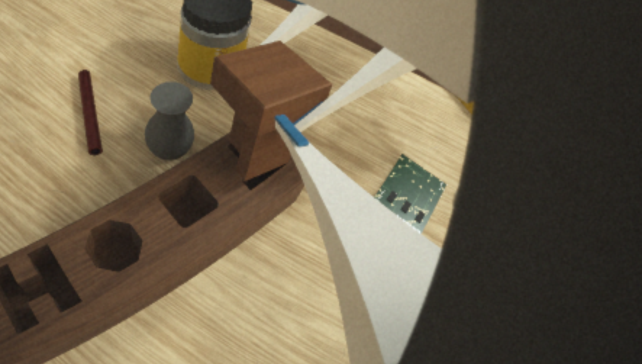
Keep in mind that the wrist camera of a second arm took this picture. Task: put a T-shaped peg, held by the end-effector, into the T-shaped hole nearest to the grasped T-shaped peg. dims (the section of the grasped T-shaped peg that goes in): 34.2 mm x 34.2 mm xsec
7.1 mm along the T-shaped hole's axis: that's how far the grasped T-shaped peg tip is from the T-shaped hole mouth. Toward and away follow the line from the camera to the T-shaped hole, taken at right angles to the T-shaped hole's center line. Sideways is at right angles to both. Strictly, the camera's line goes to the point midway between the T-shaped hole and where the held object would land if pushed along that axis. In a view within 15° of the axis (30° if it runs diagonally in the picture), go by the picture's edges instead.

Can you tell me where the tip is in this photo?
(252,153)
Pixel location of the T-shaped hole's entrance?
(252,158)
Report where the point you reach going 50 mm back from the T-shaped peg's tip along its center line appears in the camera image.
(267,93)
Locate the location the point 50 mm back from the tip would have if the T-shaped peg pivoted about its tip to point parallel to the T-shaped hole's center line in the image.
(267,105)
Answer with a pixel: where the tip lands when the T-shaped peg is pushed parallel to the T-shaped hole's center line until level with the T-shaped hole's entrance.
(250,159)
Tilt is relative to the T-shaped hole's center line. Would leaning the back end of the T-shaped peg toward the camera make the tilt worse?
No
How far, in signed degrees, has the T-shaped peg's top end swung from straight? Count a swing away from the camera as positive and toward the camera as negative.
+10°
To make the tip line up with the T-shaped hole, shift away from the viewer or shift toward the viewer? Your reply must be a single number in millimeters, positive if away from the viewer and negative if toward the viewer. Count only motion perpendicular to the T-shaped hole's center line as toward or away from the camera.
1.7
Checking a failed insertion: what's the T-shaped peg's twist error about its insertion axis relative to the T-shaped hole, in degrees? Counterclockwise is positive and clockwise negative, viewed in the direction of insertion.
-10°
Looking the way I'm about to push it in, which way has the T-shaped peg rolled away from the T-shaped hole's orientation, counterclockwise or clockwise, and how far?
Clockwise, 10°.
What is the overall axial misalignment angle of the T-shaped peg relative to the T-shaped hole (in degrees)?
10 deg
